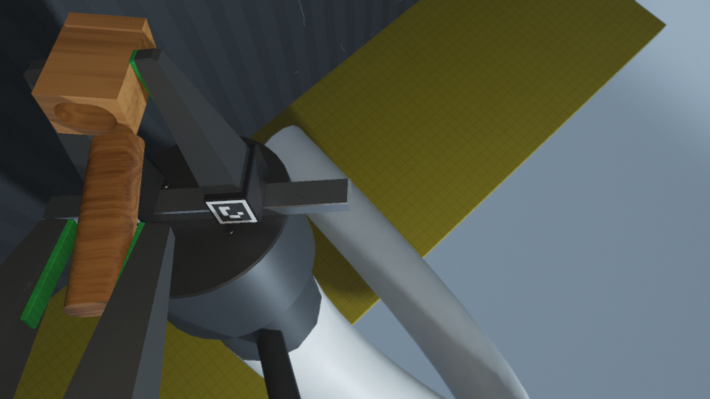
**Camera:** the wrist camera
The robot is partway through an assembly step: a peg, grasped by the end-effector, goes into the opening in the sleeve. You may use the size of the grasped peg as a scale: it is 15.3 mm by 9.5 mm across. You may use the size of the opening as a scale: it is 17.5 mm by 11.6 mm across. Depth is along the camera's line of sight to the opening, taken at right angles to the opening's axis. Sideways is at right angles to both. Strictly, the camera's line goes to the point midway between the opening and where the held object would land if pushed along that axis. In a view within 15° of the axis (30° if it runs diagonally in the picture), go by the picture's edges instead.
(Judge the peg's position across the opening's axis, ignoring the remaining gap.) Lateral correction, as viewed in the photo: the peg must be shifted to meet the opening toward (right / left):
Left

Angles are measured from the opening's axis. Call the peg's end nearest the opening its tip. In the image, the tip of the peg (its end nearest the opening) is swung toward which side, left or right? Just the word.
left

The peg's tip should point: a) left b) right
b

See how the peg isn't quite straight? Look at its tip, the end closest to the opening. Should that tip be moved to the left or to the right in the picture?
Right

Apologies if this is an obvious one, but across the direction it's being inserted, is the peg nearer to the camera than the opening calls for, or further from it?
further

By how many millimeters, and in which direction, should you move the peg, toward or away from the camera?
3.7 mm toward the camera

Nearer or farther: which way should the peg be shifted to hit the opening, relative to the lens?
Nearer
